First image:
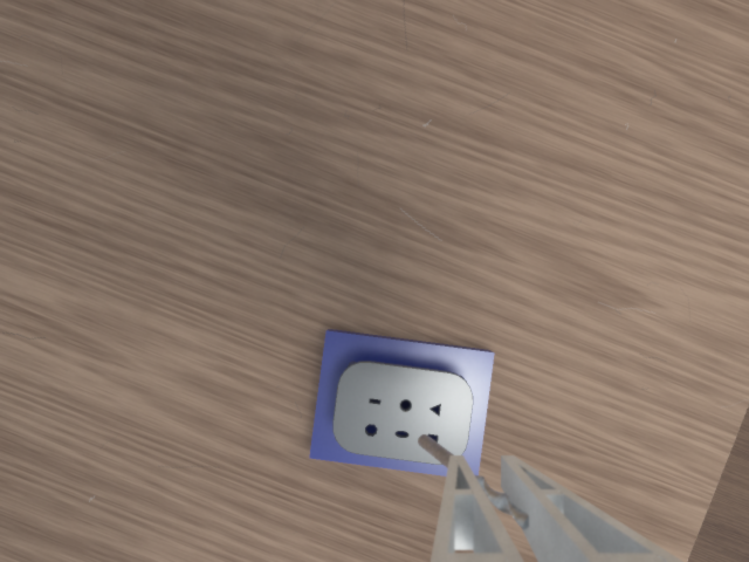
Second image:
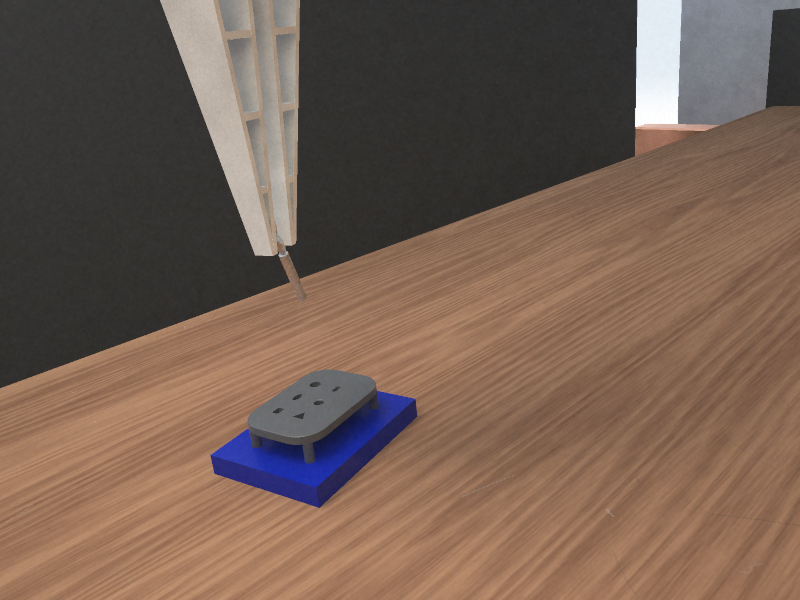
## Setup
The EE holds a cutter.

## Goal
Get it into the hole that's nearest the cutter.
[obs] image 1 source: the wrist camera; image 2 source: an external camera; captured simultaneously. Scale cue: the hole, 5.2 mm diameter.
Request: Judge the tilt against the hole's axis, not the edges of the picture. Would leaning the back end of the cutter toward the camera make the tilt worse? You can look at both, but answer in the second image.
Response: Yes
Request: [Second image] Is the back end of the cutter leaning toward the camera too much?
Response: Yes
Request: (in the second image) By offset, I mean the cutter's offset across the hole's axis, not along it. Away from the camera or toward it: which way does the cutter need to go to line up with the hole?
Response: away
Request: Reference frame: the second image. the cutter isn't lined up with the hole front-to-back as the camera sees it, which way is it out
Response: forward, toward the camera
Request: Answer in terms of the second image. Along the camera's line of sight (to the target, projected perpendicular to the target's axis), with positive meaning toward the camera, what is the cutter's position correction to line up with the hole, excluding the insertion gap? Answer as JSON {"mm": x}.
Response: {"mm": -4}
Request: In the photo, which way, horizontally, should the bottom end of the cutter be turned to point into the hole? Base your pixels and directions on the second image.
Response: Left
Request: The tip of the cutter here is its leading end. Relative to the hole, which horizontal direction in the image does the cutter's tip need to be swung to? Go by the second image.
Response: Left
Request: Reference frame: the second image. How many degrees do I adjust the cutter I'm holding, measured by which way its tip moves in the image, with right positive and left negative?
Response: -12°
